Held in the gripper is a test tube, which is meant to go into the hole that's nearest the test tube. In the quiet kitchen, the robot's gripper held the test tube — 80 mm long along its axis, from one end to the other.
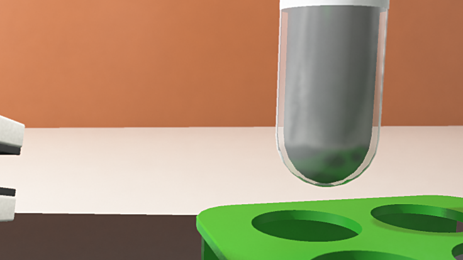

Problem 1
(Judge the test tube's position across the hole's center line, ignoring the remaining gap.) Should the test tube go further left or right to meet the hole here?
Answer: left
